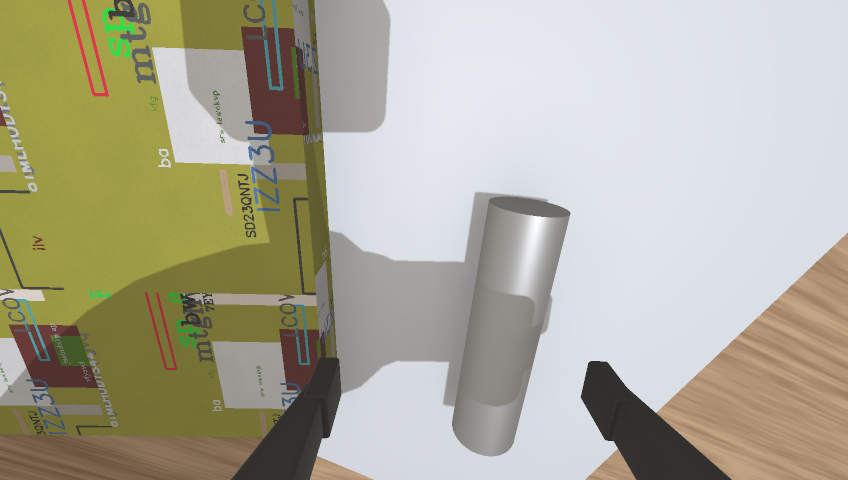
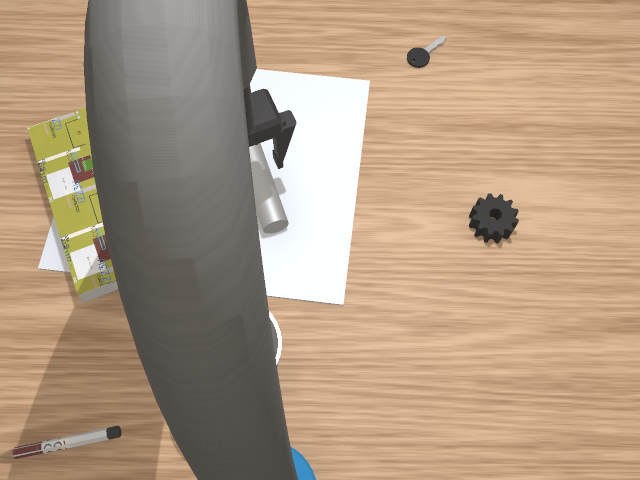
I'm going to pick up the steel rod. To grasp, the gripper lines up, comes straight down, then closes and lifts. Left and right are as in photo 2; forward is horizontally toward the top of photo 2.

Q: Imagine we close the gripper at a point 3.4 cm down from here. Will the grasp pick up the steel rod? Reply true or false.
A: true
